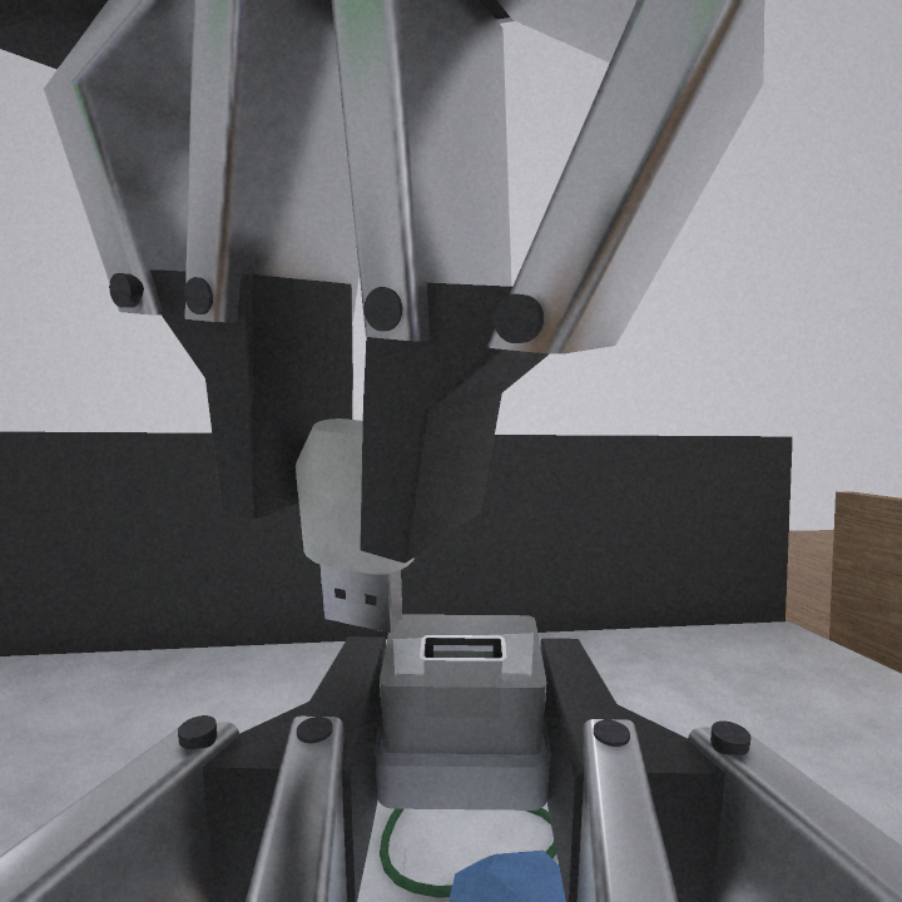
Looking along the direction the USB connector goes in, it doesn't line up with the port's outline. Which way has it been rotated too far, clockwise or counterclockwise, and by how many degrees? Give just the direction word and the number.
clockwise 17
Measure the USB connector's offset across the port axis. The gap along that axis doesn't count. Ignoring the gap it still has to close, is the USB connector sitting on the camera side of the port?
No
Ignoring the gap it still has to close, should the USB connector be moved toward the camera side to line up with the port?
Yes
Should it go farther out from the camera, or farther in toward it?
Farther in toward the camera, 5.2 mm.
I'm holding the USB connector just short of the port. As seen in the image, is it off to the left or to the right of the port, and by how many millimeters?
To the left, 15.8 mm
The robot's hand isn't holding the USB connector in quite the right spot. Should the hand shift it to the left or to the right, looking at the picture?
It should shift it to the right.
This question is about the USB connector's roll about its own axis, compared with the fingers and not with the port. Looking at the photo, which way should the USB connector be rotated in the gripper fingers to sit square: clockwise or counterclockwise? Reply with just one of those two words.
clockwise
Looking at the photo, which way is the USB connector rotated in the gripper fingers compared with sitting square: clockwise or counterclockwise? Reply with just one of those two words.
counterclockwise
